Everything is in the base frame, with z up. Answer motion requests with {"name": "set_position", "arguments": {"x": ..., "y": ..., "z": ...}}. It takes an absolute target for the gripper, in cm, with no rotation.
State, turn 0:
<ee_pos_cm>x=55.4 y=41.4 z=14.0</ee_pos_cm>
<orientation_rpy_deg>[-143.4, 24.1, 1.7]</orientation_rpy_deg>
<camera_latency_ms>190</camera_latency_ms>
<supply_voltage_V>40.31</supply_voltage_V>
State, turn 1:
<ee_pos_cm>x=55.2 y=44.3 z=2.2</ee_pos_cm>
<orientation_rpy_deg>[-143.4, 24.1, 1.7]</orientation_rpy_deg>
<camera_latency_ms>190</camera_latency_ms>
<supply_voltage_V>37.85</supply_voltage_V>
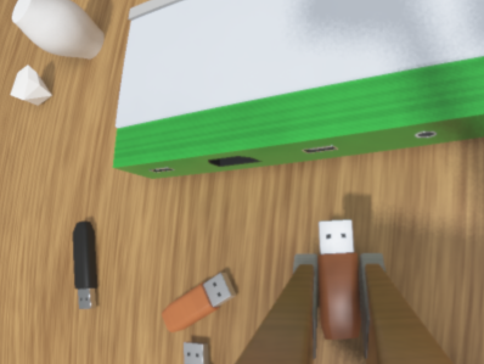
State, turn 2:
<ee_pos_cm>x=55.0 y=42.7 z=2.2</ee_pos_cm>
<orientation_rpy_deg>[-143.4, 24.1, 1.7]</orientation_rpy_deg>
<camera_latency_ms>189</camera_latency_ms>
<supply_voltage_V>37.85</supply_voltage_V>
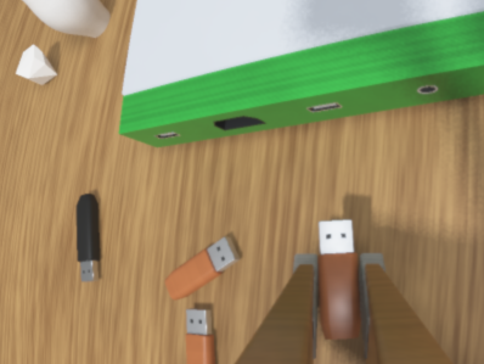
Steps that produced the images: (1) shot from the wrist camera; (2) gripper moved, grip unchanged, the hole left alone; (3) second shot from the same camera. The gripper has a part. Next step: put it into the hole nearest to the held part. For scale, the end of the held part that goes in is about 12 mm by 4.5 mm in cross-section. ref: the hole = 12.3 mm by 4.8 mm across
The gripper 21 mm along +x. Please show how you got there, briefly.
Now at x=55.0 y=42.7 z=2.2
Move by x=2.1 y=0.0 z=0.0
x: 55.0 + 2.1 = 57.1
y: 42.7 + 0.0 = 42.7
z: 2.2 + 0.0 = 2.2
So: {"name": "set_position", "arguments": {"x": 57.1, "y": 42.7, "z": 2.2}}
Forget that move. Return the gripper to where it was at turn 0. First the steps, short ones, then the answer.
Now at x=55.0 y=42.7 z=2.2
Move by x=0.4 y=-1.3 z=11.8
x: 55.0 + 0.4 = 55.4
y: 42.7 - 1.3 = 41.4
z: 2.2 + 11.8 = 14.0
So: {"name": "set_position", "arguments": {"x": 55.4, "y": 41.4, "z": 14.0}}
